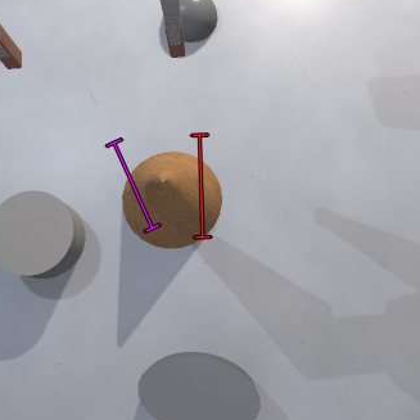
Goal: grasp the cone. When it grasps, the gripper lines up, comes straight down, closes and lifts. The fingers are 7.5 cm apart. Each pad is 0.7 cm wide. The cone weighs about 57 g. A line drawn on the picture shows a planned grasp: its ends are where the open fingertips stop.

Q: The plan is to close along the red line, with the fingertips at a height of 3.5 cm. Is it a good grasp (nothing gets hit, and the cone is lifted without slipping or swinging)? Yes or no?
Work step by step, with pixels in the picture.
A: Open fingertips: (199, 135) and (202, 237)
Way in: clear.
Between the pads: nothing. They close 0.5 cm to the side of it.
Answer: No
